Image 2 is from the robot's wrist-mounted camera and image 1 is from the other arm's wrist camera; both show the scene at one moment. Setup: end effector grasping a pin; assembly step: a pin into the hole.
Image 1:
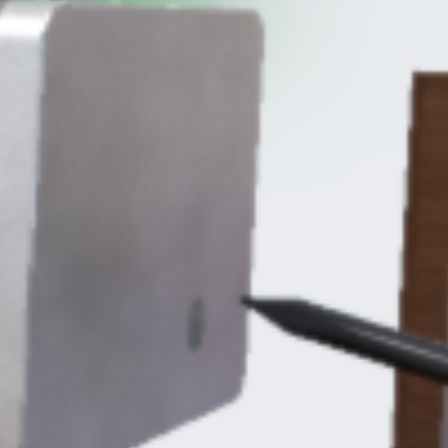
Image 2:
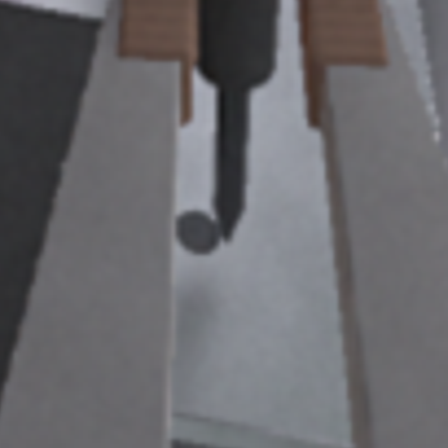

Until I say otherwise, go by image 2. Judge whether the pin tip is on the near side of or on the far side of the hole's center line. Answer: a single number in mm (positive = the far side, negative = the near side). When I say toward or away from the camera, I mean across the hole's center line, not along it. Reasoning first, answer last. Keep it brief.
Image 2: tip at [227, 241], hole at [197, 232]
Image 1: tip at [240, 299], hole at [196, 325]
Let g be the gap along the axis, d the offset away from image 2's camera, and s the offset to the right in image 2
s ≈ 4.4 mm
In image 2 it looks 0.4 mm out along the axis: 0.59 g + 0.8 d - 0.02 s = 0.4
In image 1 it looks 5.4 mm out along the axis: 0.96 g - 0.27 d + 0.04 s = 5.4
Solving: g = 4.6 mm, d = -2.8 mm
Final answer: -2.8
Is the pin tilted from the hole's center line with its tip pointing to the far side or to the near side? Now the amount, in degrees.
near side, 1°
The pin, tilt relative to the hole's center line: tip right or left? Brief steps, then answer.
Tip at [227, 241]
30 mm back along its center line: [233, 84]
If it were straight, that would be at [279, 102]
The difference has a component of 49.6 px left
At about 7.73 px/mm, that's 49.6 / 7.73 = 6.4 mm
Its rear end leans asin(6.4 / 30) = 12° that way, so its tip points right
Final answer: right
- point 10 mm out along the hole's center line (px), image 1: [272, 333]
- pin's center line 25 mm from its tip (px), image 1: [425, 358]
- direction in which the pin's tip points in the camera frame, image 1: [-0.86, -0.26, 0.43]
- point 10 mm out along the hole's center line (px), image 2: [212, 189]
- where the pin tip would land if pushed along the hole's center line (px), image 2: [219, 261]
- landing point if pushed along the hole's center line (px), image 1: [206, 296]
